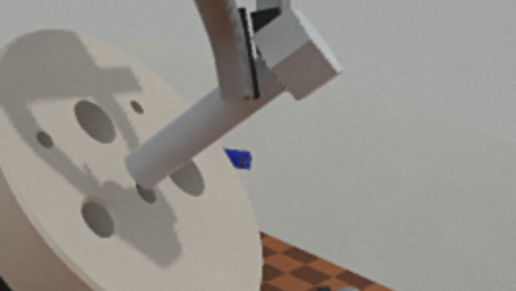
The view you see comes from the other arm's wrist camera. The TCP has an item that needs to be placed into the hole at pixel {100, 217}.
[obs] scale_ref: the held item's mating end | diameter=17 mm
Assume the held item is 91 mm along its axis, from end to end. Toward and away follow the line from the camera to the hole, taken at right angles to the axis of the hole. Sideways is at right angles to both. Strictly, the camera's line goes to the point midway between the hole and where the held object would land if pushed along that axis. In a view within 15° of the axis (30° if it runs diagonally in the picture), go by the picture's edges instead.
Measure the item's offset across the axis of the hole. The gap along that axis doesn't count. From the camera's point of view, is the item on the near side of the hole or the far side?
The far side.
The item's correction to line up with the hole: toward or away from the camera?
Toward
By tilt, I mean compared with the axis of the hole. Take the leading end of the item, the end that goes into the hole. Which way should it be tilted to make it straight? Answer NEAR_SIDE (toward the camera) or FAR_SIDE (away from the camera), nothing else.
FAR_SIDE
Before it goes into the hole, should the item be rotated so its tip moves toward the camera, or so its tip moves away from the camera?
It should be rotated so its tip moves away from the camera.
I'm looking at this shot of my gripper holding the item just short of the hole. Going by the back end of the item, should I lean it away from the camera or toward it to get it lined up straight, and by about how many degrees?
Toward the camera, 8°
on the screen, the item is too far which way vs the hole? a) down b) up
b
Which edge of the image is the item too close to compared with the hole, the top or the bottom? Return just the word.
top
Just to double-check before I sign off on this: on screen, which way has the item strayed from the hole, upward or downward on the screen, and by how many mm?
Upward, 4.4 mm
